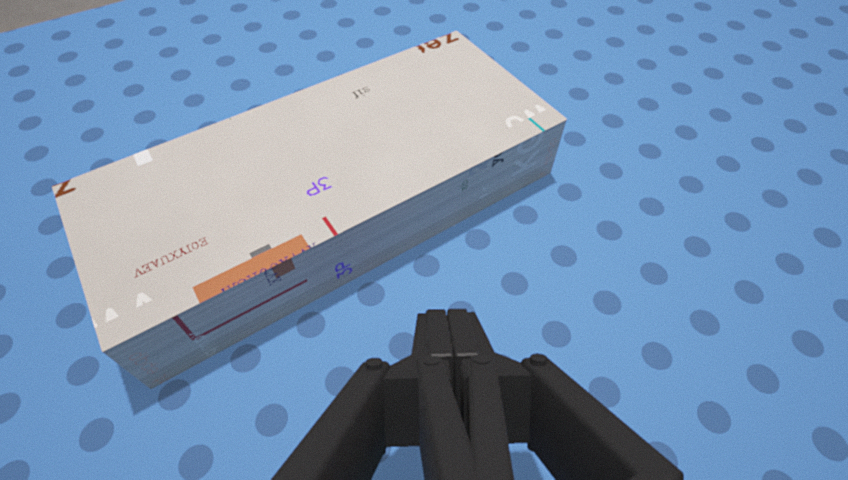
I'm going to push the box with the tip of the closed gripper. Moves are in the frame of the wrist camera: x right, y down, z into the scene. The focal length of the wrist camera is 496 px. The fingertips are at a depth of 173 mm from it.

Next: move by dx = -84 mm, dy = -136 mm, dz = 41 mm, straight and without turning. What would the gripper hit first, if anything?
The box

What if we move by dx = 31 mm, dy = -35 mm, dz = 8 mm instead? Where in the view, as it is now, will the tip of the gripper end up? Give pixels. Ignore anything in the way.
(531, 239)
